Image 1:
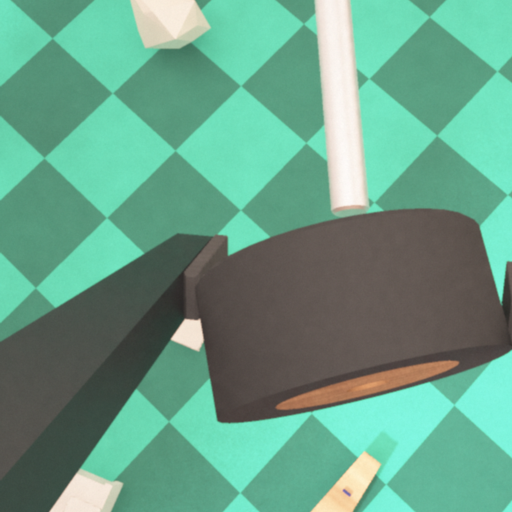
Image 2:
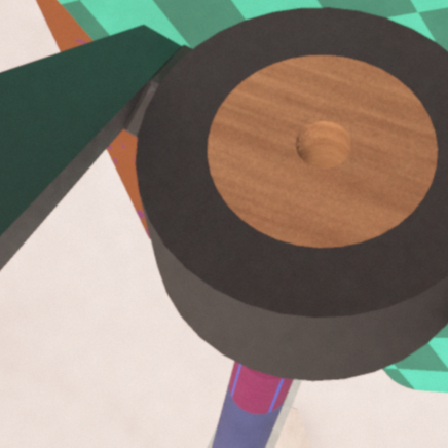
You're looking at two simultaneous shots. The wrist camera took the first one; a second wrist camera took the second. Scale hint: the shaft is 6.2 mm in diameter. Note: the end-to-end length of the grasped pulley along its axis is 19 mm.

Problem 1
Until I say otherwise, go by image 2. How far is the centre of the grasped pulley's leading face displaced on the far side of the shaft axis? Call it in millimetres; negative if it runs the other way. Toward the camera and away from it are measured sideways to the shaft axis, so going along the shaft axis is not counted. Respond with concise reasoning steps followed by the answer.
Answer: Image 2: leading end at (319, 224), shaft at (320, 204)
Image 1: leading end at (340, 259), shaft at (350, 213)
Let g be the gap along the axis, d the offset away from image 2's camera, and s the offset to the right in image 2
s ≈ 0.8 mm
In image 2 it looks -2.5 mm out along the axis: 0.51 g + 0.86 d = -2.5
In image 1 it looks 6.8 mm out along the axis: 0.97 g + 0.25 d + 0.04 s = 6.8
Solving: g = 9.1 mm, d = -8.3 mm
Final answer: -8.3

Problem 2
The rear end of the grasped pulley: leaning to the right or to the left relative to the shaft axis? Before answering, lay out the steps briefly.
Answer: Leading end at (319, 224)
10 mm back along its center line: (321, 185)
If it were straight, that would be at (333, 186)
The difference has a component of 11.3 px to the left
At about 8.05 px/mm, that's 11.3 / 8.05 = 1.4 mm
Its rear end leans asin(1.4 / 10) = 8° that way, so its leading end points to the right
Final answer: left
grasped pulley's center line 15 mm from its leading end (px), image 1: (362, 357)
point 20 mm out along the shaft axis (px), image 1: (361, 336)
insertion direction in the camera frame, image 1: [-0.11, -0.96, 0.26]
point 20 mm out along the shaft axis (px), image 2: (346, 129)
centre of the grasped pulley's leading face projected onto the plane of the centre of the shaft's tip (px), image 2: (309, 255)
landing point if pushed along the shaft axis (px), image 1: (335, 200)

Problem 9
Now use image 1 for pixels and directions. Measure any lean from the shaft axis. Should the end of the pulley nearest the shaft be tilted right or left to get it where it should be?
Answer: right

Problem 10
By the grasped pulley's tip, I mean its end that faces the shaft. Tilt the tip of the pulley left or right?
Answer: Right
